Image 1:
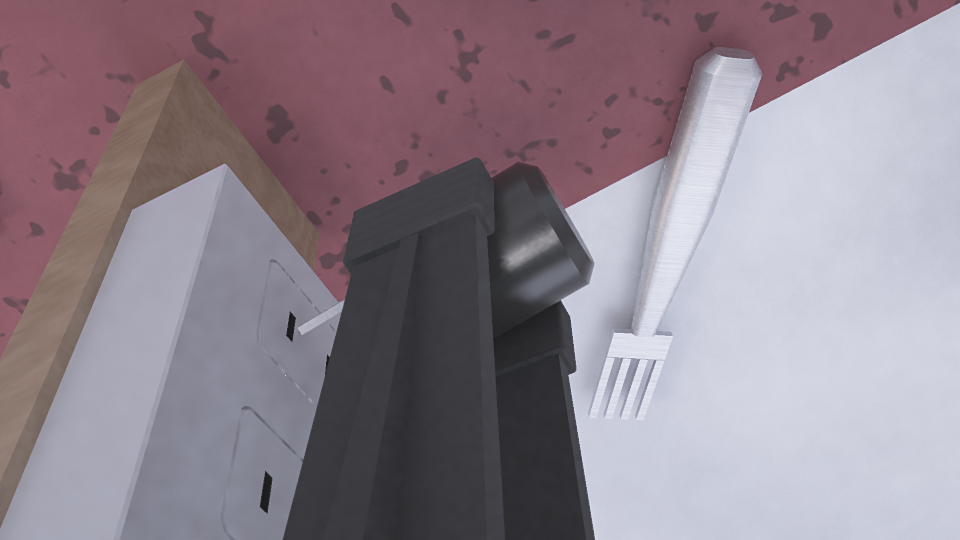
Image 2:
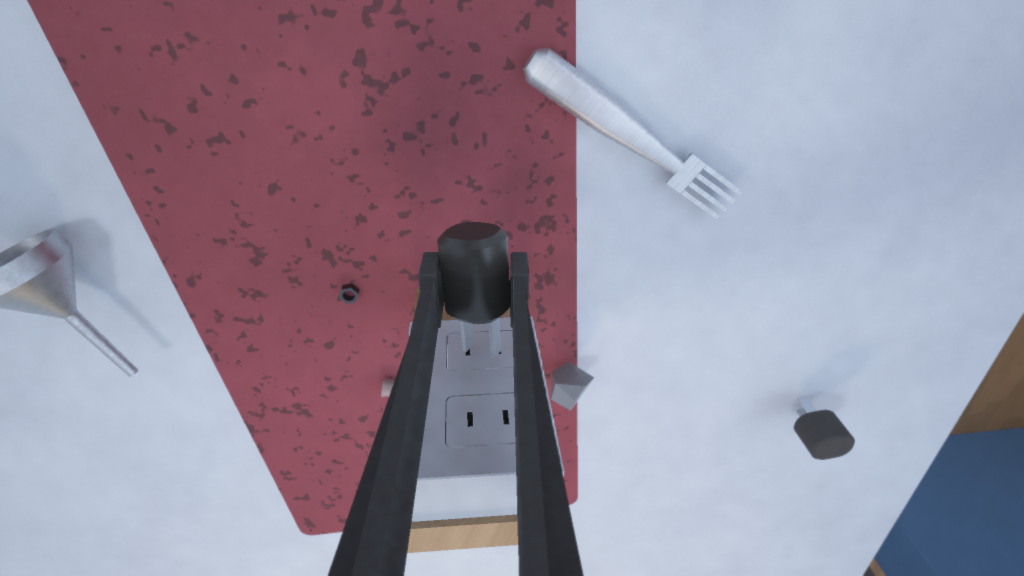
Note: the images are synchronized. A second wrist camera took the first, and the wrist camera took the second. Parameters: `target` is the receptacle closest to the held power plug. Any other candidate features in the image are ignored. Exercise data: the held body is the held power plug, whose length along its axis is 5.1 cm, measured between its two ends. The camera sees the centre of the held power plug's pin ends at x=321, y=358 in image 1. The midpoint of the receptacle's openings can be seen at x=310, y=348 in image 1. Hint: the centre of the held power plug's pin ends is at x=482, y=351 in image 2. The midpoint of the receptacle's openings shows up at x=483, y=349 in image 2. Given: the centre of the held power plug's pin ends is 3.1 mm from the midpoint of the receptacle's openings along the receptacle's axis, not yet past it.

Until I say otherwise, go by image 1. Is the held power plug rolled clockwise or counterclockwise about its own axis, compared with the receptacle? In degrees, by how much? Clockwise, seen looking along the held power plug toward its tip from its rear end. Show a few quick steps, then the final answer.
Across its tip, its midline runs from x=300, y=325 to x=341, y=391
Matched to the receptacle, that would run from x=297, y=334 to x=343, y=381
So it's rolled about 31° clockwise
Answer: 31 degrees clockwise

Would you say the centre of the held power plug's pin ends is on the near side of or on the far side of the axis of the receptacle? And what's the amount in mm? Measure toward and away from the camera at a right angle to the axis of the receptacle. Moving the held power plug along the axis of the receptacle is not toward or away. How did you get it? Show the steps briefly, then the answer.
Image 1: tip at x=321, y=358, receptacle at x=310, y=348
Image 2: tip at x=482, y=351, receptacle at x=483, y=349
Let g be the gap along the axis, d the offset away from image 1's camera, and s the offset downward in image 1
s ≈ 2.5 mm
In image 1 it looks 1.1 mm out along the axis: 0.91 g + 0.43 d = 1.1
In image 2 it looks -0.3 mm across the axis (right is positive): 0.58 d + 0.81 s = -0.3
Solving: g = 3.1 mm, d = -4.0 mm
Answer: 4.0 mm to the near side

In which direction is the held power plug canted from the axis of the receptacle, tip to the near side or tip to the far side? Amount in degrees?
5 degrees to the near side

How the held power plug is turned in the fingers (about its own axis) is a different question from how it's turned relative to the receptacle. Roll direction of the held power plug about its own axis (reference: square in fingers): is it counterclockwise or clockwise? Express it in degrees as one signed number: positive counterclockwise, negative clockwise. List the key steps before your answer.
Across its tip, its midline runs from x=300, y=325 to x=341, y=391
Square in the fingers, that would run from x=297, y=332 to x=343, y=383
So it's rolled about 27° clockwise
Answer: -27

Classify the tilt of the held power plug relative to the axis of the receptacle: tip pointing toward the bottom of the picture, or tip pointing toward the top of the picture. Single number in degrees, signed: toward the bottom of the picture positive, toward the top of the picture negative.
7
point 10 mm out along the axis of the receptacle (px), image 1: x=356, y=328
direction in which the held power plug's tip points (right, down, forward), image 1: [-0.85, 0.50, 0.16]
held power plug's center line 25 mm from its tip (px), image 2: x=477, y=296
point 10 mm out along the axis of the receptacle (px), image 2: x=482, y=330
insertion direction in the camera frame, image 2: [0.00, 0.83, 0.55]
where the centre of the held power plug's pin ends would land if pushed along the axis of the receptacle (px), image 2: x=482, y=357
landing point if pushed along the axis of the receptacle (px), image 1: x=306, y=364
